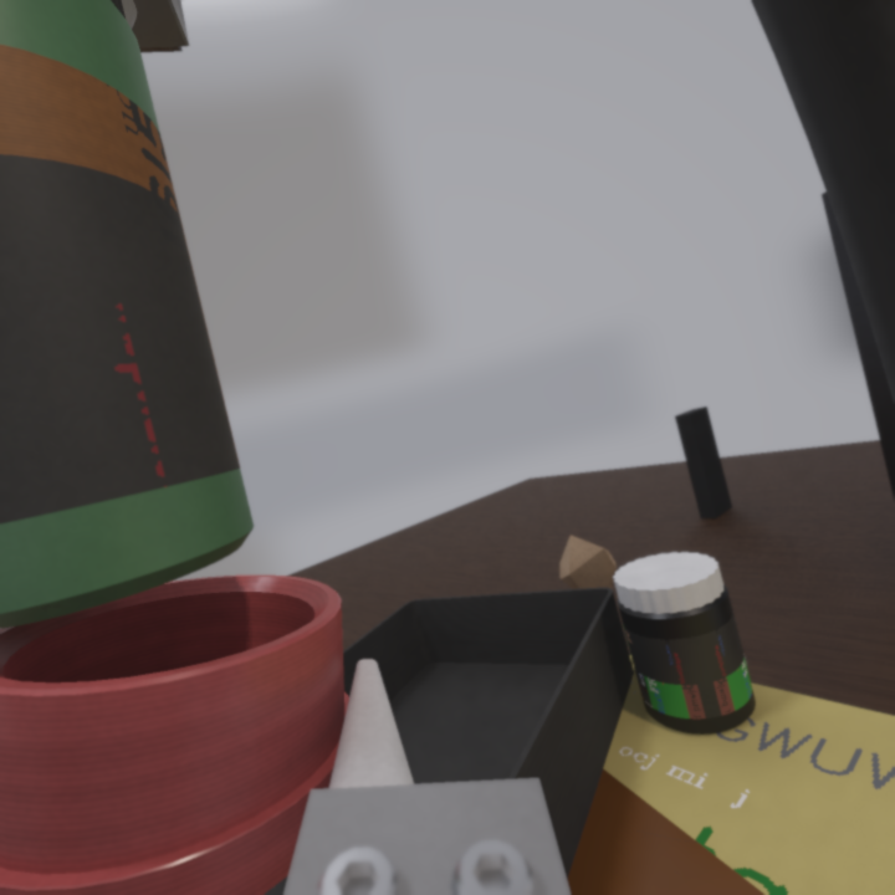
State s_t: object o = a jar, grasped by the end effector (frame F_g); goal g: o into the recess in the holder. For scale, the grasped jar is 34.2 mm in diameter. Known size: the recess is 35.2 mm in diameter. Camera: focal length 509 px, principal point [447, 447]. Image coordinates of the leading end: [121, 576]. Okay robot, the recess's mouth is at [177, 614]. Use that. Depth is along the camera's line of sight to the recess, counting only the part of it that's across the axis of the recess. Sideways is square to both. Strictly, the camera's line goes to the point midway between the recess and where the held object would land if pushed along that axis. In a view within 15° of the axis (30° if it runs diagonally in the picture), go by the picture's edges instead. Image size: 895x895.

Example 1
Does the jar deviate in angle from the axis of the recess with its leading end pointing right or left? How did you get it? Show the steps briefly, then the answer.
Leading end at [121, 576]
50 mm back along its center line: [21, 189]
If it were straight, that would be at [108, 194]
The difference has a component of 90.5 px left
At about 9.91 px/mm, that's 90.5 / 9.91 = 9.1 mm
Its back end leans asin(9.1 / 50) = 10° that way, so its leading end points right
So: right

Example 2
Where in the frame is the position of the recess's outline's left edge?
[5, 644]

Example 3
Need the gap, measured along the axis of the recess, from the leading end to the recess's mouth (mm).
5.6 mm

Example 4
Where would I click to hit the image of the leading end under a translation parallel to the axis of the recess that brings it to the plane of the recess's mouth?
[122, 618]

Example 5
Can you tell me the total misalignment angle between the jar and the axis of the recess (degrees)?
11°
